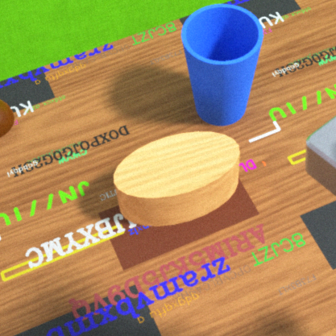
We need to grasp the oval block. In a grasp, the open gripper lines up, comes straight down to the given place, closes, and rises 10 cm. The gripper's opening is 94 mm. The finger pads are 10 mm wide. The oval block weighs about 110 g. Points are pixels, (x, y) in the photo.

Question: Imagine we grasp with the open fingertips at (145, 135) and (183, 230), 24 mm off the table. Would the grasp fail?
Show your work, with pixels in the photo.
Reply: Way in: clear.
The fingers overlap it by 21 mm from their tips.
Width at the pads: 52 mm
Once gripped, the pads press on it about 5° from head-on.
Weight: about 110 g
Center of mass: (178, 179), 12 mm horizontally from the middle of where it's gripped
The pads can hold that.
Answer: No
